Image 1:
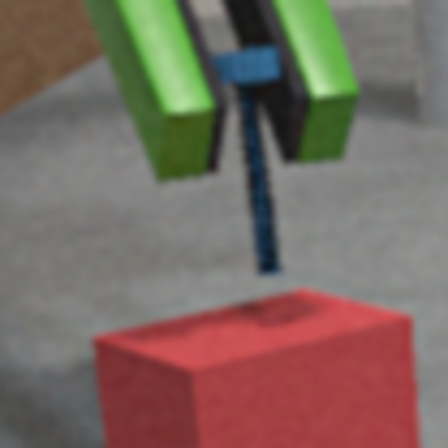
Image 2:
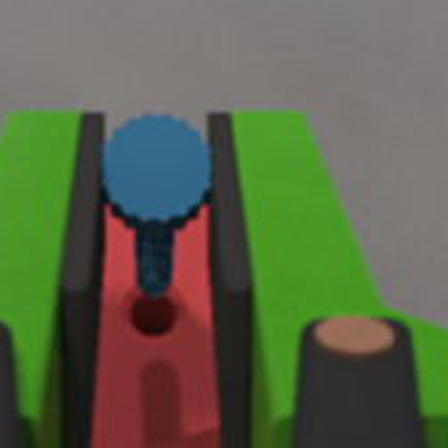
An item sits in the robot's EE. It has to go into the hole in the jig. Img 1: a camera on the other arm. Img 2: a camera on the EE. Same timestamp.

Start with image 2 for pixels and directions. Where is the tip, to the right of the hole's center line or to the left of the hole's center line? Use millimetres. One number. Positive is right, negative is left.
0.1
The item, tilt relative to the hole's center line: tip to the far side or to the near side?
Far side
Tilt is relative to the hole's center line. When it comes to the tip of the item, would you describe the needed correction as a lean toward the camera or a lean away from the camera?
Toward
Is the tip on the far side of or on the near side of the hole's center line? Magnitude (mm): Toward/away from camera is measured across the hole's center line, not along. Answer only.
Far side, 0.6 mm
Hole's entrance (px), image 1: [273, 320]
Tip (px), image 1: [270, 274]
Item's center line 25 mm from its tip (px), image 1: [246, 89]
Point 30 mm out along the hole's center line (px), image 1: [253, 101]
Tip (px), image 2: [153, 278]
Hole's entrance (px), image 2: [153, 310]
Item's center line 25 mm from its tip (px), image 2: [155, 187]
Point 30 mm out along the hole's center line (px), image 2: [152, 173]
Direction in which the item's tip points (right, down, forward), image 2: [-0.01, 0.54, 0.84]
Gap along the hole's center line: 6.6 mm
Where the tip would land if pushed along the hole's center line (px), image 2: [154, 305]
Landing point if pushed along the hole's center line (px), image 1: [274, 321]
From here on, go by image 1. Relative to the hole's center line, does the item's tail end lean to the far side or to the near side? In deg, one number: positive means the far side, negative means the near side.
6
